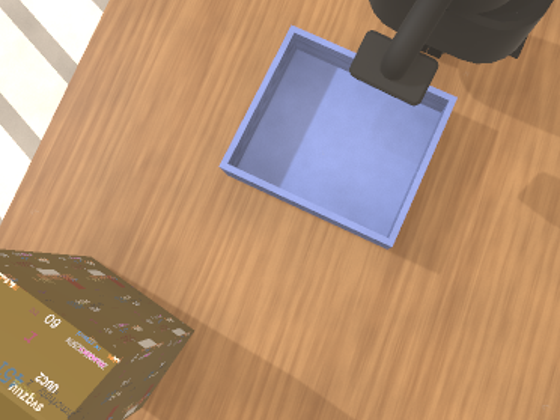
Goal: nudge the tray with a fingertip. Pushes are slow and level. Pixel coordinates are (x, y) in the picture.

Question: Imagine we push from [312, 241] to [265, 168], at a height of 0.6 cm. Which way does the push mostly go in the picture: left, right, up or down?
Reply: up

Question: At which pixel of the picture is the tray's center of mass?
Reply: [339, 139]

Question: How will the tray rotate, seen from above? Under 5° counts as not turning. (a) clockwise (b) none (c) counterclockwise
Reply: a
